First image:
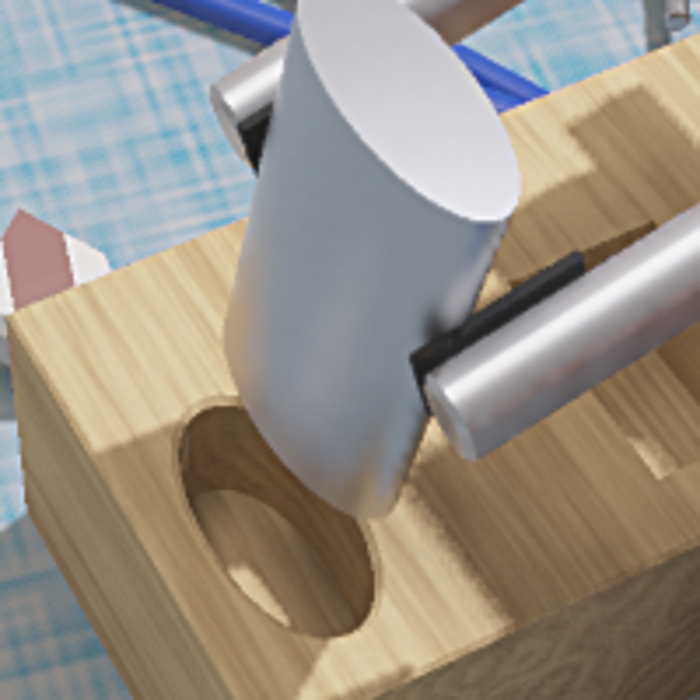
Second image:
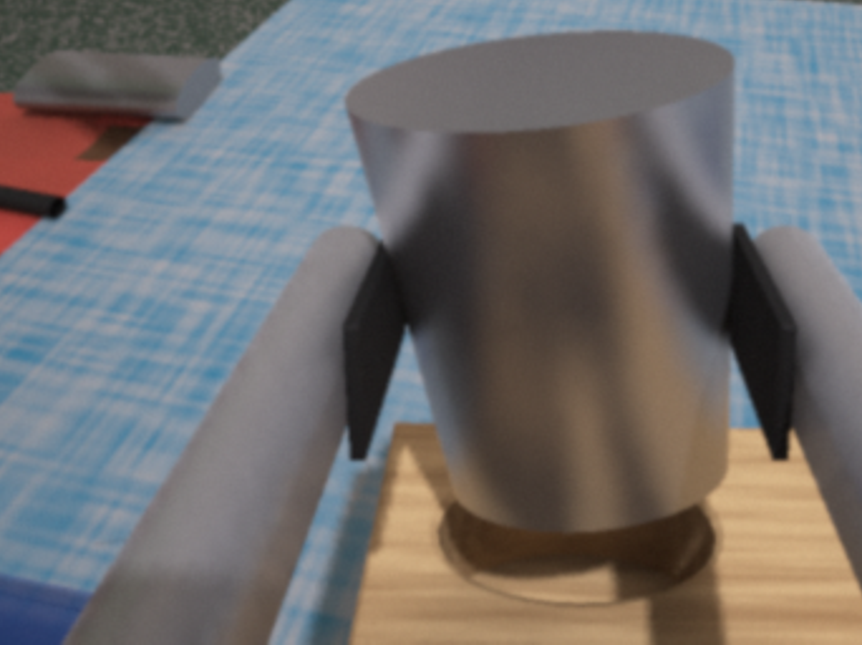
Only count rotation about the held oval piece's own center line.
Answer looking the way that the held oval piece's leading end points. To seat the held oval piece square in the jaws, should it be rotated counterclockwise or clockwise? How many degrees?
2° clockwise
